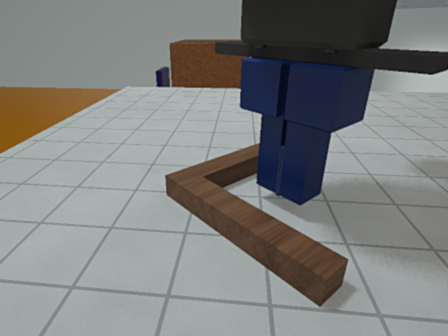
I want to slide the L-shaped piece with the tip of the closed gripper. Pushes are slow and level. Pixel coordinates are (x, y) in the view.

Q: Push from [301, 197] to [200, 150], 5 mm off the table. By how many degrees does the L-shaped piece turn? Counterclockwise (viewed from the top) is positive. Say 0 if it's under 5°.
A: 19
